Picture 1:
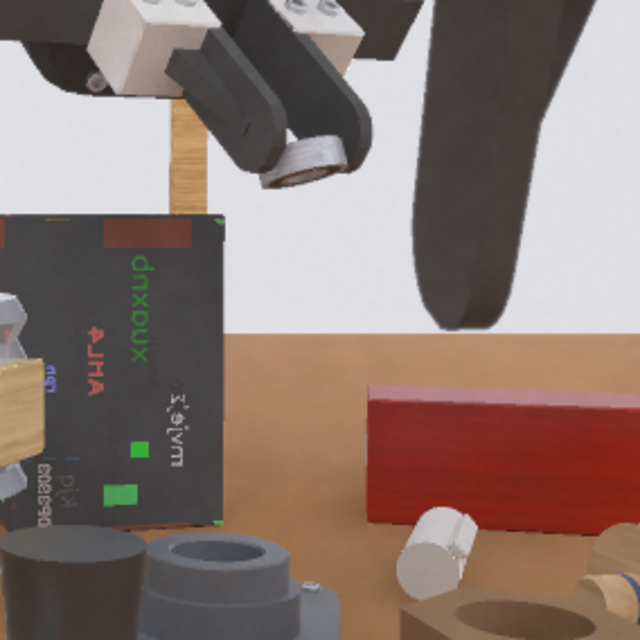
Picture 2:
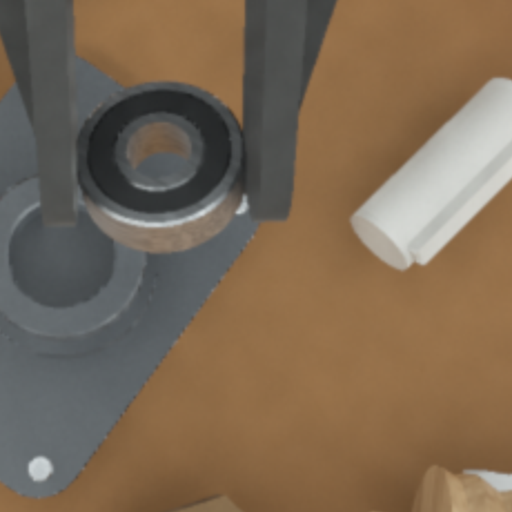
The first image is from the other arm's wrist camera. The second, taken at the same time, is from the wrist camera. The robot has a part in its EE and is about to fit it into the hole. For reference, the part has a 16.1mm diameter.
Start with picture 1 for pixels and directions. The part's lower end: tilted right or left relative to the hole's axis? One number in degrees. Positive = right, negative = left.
14
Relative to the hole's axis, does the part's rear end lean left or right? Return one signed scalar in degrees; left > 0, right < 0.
14
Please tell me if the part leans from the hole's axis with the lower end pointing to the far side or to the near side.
near side
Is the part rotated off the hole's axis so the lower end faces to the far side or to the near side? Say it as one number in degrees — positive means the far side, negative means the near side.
-9
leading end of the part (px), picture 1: [304, 177]
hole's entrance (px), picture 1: [216, 549]
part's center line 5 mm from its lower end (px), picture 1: [298, 151]
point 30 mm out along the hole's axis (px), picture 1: [217, 390]
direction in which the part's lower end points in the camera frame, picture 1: [0.20, 0.97, -0.16]
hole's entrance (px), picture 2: [61, 251]
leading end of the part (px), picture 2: [163, 178]
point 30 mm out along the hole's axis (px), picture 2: [48, 206]
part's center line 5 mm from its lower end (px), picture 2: [159, 152]
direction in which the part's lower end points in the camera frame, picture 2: [0.12, 0.52, 0.85]
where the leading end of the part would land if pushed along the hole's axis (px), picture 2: [150, 295]
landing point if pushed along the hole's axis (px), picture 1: [301, 550]
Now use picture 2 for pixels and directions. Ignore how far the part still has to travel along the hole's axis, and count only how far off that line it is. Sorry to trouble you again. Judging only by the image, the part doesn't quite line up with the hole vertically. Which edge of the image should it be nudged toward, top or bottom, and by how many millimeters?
Top, 7.0 mm
